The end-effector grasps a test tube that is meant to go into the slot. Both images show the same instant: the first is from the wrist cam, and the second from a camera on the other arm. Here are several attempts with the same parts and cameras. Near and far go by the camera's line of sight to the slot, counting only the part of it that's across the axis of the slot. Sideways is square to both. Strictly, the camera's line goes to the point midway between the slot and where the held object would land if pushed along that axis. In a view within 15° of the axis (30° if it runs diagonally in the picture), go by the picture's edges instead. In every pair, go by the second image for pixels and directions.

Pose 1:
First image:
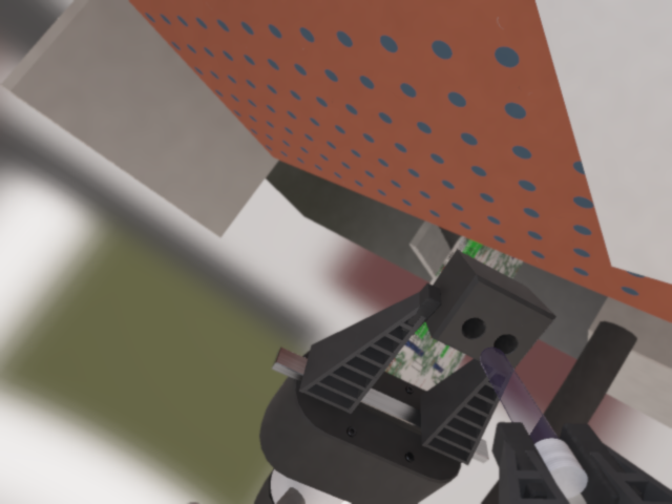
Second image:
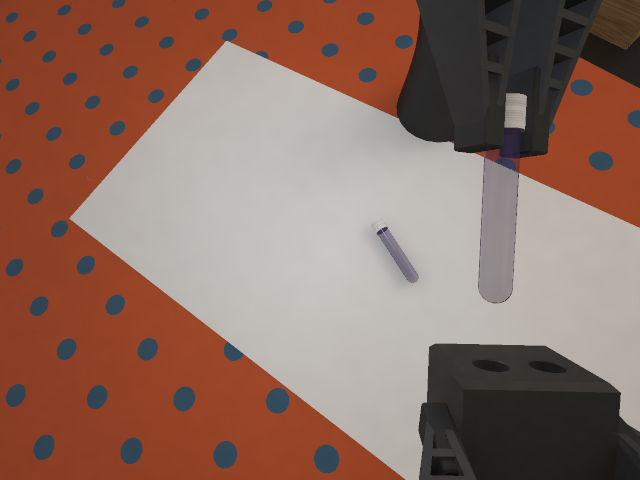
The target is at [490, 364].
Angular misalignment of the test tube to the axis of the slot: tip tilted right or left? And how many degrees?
0°
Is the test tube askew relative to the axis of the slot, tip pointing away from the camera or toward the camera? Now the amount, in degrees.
0°
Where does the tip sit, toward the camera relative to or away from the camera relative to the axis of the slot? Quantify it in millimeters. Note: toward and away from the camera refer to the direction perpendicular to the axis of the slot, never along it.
0 mm
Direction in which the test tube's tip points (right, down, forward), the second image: [-0.02, 1.00, 0.06]
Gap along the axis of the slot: 17 mm

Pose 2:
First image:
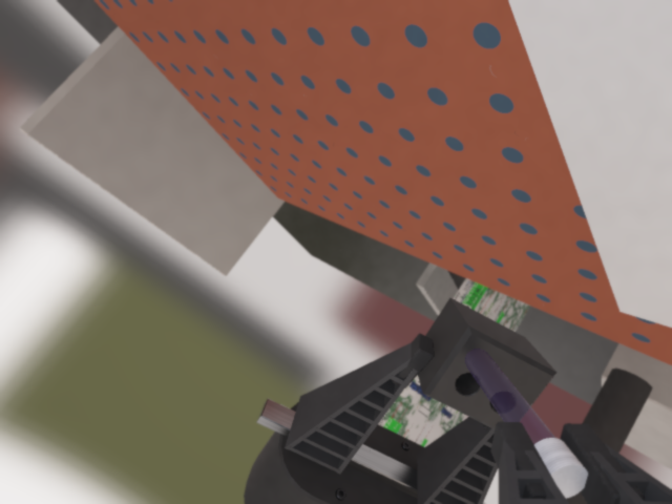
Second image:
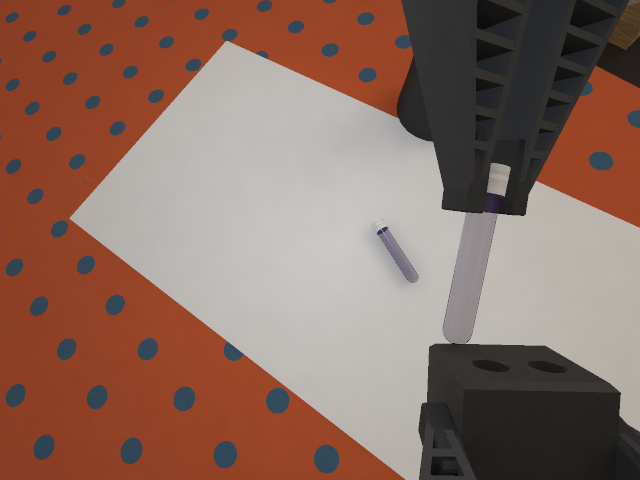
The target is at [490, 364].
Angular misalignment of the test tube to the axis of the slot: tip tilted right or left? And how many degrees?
Left, 8°
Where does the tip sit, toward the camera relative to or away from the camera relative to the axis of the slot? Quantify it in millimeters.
Away, 9 mm
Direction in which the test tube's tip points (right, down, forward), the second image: [-0.18, 0.98, 0.07]
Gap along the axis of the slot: 2 mm

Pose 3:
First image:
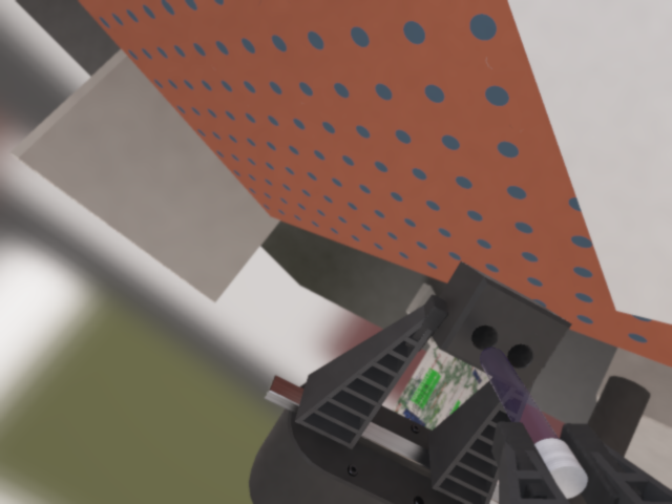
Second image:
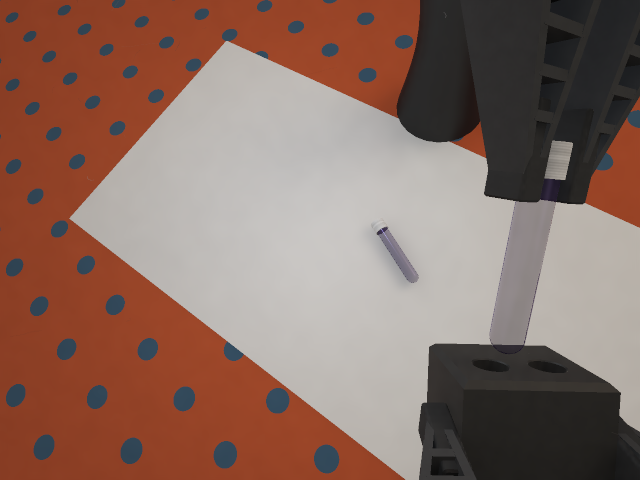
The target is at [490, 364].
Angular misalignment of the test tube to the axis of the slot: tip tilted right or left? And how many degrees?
Left, 7°
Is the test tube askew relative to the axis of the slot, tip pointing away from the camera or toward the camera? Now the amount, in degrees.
Away, 6°
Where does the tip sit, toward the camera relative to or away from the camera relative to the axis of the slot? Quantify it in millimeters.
Toward, 2 mm
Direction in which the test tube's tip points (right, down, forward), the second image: [-0.09, 0.97, 0.22]
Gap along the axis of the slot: 5 mm

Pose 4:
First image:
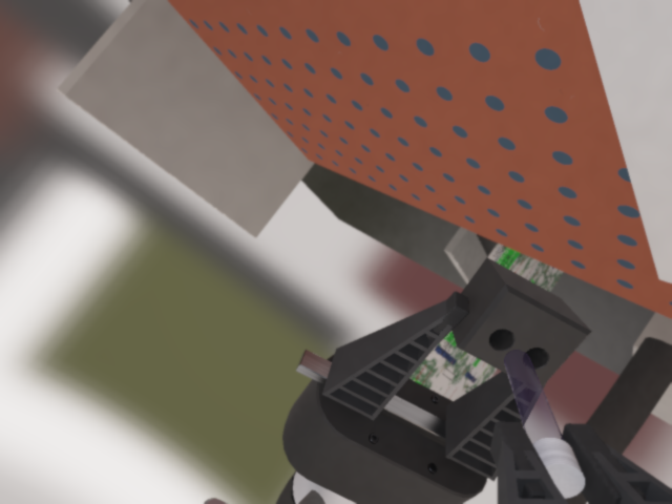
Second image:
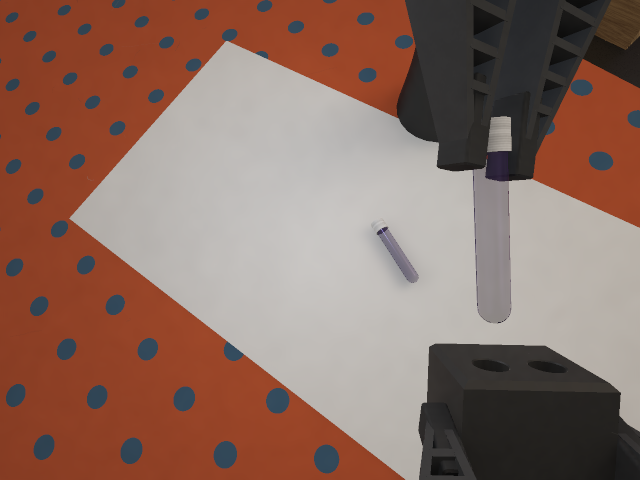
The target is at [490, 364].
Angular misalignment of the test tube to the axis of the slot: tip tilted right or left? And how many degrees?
Right, 4°
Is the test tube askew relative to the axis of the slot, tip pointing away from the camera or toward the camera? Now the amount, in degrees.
Away, 4°
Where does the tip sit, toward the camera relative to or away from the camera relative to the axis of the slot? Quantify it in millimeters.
Away, 1 mm
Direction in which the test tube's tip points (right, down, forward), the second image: [0.07, 0.99, 0.10]
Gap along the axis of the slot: 12 mm

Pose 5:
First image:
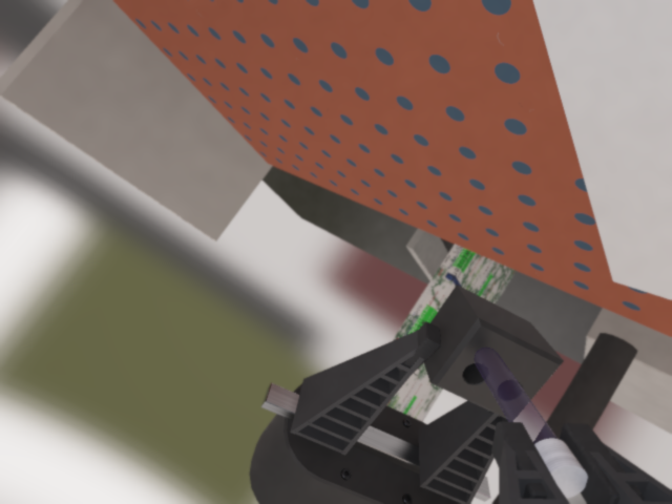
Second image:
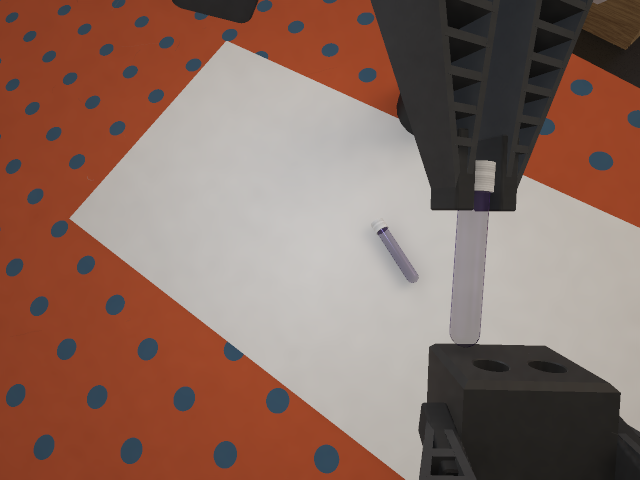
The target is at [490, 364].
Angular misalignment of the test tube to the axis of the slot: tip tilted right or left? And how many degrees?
Left, 1°
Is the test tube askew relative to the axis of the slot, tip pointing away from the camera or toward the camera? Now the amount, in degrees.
Toward, 2°
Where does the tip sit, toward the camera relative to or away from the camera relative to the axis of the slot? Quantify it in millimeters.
Away, 7 mm
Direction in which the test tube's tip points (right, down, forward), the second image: [-0.05, 1.00, 0.05]
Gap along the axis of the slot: 2 mm

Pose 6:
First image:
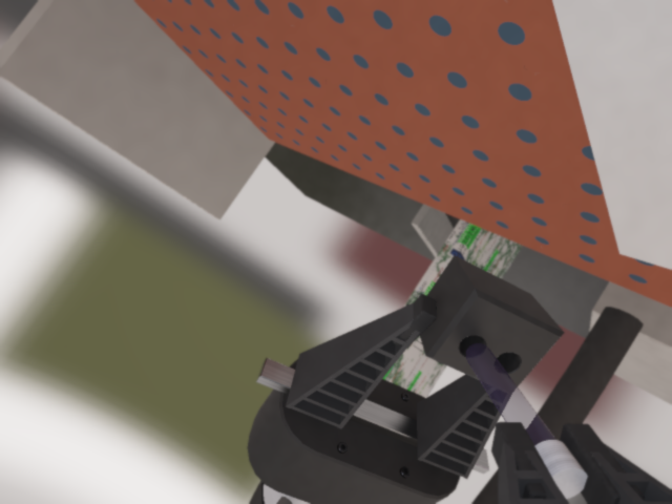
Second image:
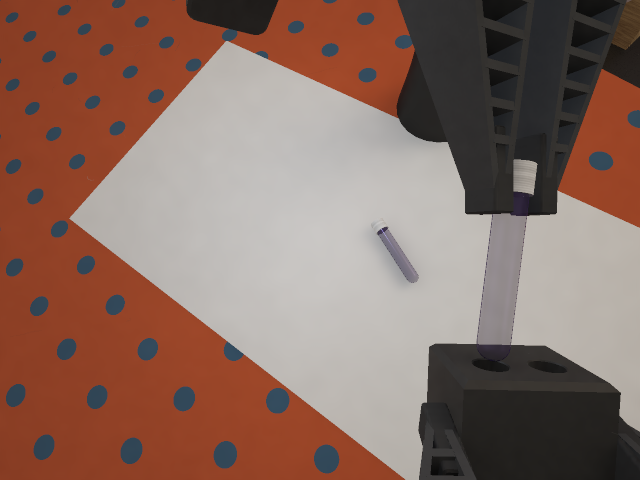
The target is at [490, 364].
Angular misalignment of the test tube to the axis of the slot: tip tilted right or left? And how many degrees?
Left, 4°
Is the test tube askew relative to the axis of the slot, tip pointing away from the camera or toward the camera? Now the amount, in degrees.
Toward, 5°
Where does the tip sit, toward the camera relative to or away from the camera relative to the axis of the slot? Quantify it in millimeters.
0 mm
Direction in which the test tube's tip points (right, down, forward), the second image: [-0.12, 0.99, 0.01]
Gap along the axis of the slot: 1 mm
